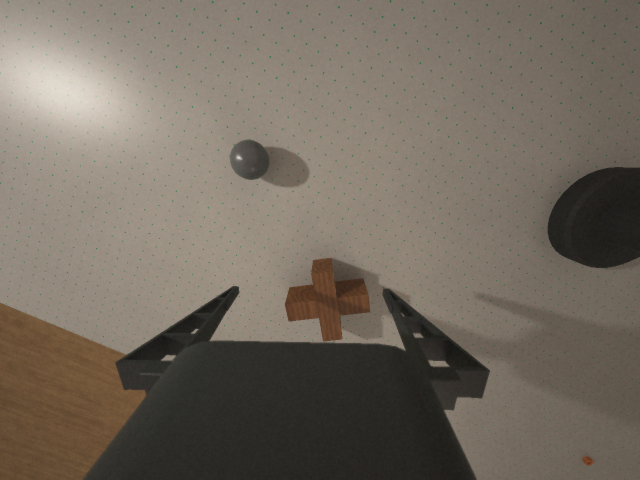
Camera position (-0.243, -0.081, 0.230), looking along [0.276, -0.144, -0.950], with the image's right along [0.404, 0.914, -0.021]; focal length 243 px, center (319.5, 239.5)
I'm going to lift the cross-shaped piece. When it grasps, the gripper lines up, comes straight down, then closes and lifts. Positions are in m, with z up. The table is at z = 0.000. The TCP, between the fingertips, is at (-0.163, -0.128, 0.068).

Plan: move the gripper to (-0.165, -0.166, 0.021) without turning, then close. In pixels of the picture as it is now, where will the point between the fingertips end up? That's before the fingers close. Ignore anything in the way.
(275, 277)

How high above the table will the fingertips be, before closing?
0.021 m

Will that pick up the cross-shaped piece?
No

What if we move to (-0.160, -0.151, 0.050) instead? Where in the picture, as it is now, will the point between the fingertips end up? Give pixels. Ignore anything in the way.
(287, 291)

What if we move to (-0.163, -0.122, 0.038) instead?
(318, 270)

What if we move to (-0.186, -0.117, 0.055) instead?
(311, 252)

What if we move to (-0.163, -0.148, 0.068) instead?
(286, 299)
